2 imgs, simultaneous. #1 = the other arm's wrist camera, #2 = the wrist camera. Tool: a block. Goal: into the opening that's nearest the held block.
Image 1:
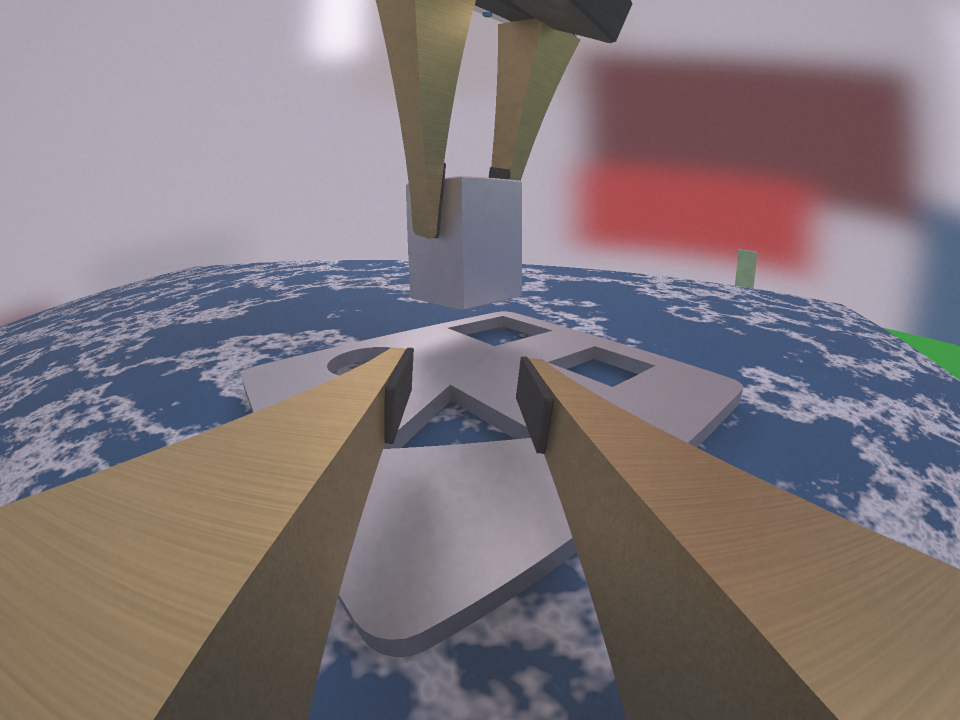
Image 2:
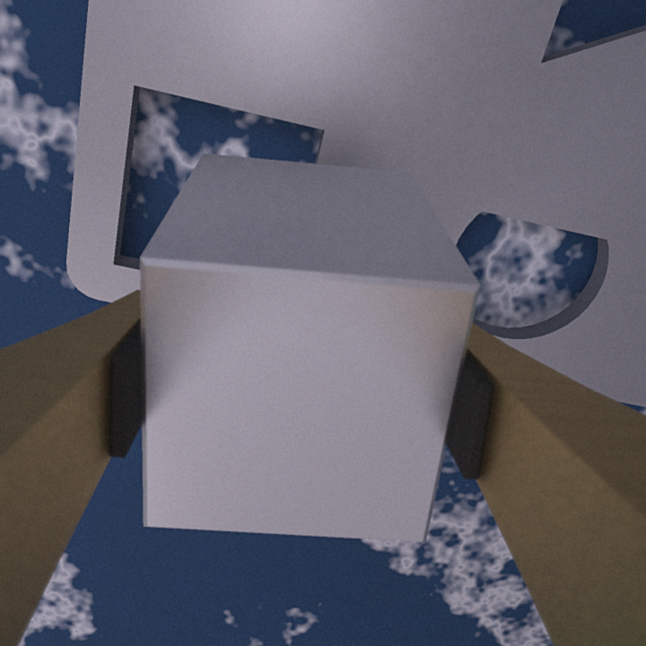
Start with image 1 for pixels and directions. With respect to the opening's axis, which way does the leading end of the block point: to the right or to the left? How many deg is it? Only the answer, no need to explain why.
0.0°
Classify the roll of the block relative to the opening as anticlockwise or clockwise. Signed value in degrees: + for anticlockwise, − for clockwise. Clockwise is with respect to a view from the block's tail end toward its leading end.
7.6
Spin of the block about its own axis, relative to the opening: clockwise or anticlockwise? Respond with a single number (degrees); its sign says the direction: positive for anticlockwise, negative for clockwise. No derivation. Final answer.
7.6
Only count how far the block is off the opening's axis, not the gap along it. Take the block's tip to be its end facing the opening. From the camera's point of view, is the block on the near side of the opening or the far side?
The near side.
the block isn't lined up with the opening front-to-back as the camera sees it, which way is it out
forward, toward the camera
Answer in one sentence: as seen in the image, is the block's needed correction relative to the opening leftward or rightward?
Its needed correction is rightward.
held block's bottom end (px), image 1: (465, 297)
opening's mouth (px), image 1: (499, 329)
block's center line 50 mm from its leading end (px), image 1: (463, 186)
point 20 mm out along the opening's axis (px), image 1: (499, 288)
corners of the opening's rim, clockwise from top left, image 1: (446, 327), (503, 315), (553, 330), (494, 346)
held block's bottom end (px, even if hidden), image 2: (299, 259)
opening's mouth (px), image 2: (215, 199)
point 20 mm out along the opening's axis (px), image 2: (202, 230)
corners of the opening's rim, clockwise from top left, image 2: (134, 85), (324, 130), (285, 299), (113, 264)
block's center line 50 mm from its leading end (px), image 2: (298, 406)
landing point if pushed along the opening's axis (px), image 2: (299, 229)
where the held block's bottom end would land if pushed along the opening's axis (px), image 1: (466, 335)
